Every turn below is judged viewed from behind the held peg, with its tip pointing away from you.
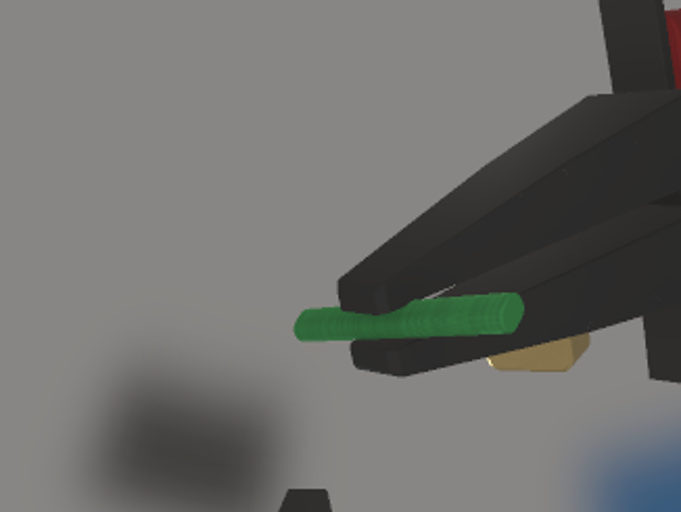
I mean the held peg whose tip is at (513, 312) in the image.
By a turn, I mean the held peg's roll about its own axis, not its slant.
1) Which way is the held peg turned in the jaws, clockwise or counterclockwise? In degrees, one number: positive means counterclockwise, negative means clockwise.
-28
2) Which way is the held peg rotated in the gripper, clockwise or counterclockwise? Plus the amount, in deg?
Clockwise, 28°
